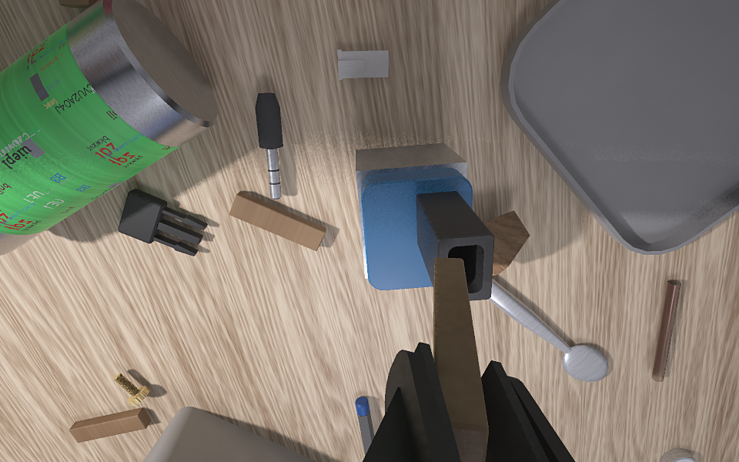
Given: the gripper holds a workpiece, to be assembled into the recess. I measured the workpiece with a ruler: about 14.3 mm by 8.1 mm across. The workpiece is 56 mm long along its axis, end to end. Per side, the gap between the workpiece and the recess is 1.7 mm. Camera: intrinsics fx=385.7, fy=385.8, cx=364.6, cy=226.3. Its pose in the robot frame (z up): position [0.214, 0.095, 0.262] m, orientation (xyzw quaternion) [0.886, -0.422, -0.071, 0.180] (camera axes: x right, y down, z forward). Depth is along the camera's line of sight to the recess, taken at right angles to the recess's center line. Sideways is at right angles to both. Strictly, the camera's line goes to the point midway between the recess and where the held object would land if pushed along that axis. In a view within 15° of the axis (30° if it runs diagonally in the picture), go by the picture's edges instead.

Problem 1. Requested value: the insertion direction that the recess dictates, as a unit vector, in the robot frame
[0.00, 0.00, -1.00]

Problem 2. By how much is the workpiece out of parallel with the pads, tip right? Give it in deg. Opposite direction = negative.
10

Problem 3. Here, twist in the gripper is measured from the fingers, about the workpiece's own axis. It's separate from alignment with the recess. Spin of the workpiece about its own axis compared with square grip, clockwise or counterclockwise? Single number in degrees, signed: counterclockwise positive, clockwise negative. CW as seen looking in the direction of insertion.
21

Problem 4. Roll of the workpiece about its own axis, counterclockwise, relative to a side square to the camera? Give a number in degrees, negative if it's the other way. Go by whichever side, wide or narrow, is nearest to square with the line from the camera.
-6

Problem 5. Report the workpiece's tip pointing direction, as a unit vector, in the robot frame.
[0.13, -0.14, -0.98]

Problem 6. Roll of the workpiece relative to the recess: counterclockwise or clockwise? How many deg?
2° clockwise

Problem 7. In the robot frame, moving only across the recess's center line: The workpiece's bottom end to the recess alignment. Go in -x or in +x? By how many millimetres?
2.5 mm +x

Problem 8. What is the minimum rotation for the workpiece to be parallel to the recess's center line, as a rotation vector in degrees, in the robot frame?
[8, 7, 0]

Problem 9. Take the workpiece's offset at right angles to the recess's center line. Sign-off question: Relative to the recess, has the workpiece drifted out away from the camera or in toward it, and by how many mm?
In toward the camera, 7.7 mm

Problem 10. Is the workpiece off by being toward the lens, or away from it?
Toward the lens, 7.7 mm.

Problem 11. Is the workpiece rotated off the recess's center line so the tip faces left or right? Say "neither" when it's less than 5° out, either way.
Right
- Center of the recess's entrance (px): [465, 270]
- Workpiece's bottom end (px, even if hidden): [447, 278]
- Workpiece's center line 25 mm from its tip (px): [451, 333]
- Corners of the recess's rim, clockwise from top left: [448, 247], [484, 244], [482, 292], [447, 295]
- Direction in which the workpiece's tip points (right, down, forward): [0.16, -0.39, 0.91]
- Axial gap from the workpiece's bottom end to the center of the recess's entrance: 12.2 mm
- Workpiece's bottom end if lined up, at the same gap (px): [476, 290]
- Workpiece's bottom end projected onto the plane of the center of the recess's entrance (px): [439, 259]
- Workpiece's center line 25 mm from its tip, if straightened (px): [472, 333]
